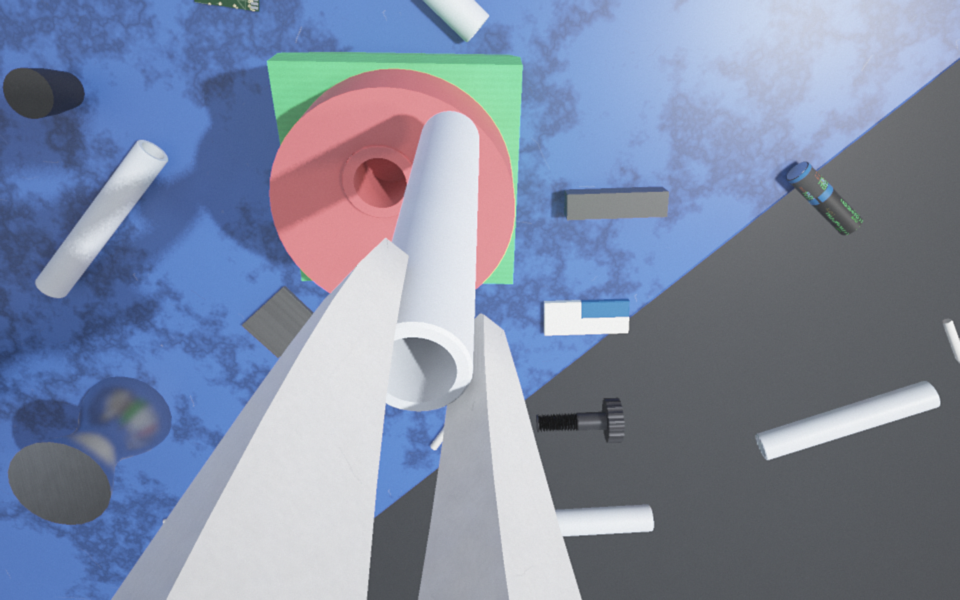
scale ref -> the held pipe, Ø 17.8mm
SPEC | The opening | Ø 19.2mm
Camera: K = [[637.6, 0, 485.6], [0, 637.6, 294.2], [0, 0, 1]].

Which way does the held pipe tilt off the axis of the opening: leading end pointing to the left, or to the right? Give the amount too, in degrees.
0 degrees

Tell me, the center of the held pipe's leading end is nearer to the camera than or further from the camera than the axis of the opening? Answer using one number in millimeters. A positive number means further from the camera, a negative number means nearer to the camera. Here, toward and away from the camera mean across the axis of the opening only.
-31.5

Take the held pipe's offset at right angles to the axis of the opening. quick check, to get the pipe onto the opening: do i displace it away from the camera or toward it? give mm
away from the camera, 31.5 mm
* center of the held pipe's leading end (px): [450, 140]
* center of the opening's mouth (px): [380, 183]
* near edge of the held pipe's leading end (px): [458, 112]
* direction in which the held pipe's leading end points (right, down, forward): [0.00, -0.53, 0.85]
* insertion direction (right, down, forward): [0.00, -0.53, 0.85]
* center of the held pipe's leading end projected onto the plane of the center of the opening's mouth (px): [453, 116]
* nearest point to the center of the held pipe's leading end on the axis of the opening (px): [369, 213]
